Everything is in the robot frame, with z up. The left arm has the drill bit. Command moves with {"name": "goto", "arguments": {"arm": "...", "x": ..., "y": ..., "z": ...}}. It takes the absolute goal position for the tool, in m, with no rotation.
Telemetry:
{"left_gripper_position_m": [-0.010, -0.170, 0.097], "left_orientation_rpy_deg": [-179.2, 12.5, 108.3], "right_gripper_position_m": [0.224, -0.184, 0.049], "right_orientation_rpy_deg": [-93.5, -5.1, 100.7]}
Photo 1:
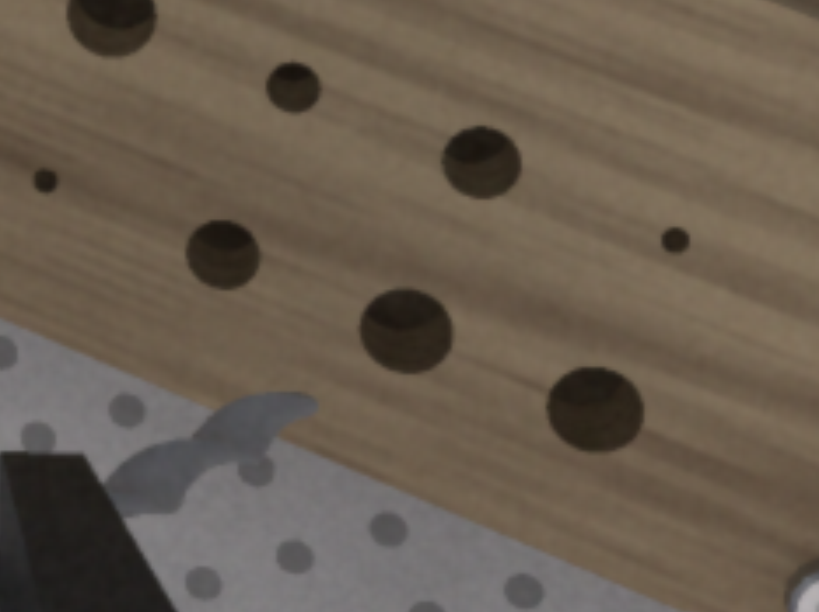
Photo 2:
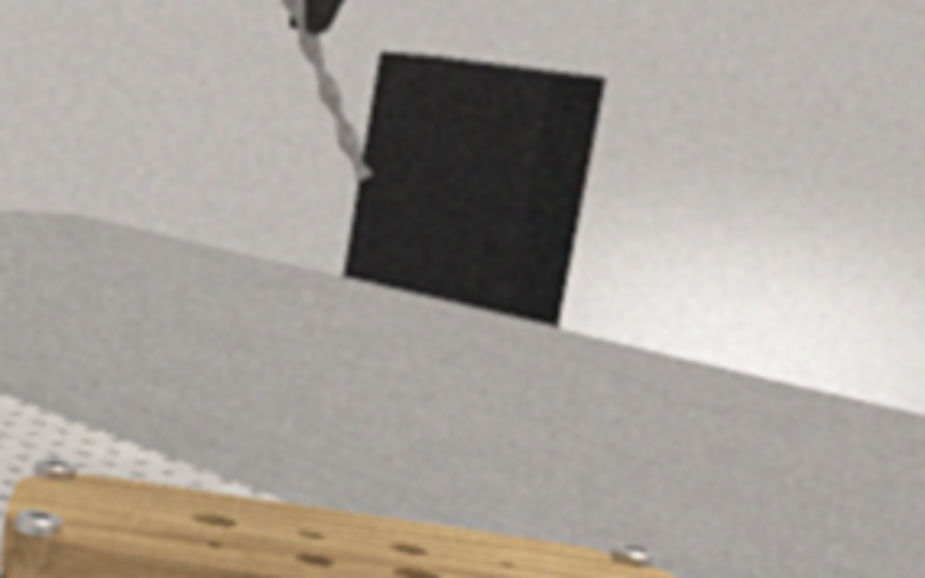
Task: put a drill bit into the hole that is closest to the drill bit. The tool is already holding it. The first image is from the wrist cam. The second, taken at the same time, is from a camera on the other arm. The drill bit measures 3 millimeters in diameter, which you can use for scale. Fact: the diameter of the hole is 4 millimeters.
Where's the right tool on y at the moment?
-0.184
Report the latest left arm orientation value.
[-179.2, 12.5, 108.3]
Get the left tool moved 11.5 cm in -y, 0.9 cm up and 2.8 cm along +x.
{"name": "goto", "arguments": {"arm": "left", "x": 0.018, "y": -0.285, "z": 0.106}}
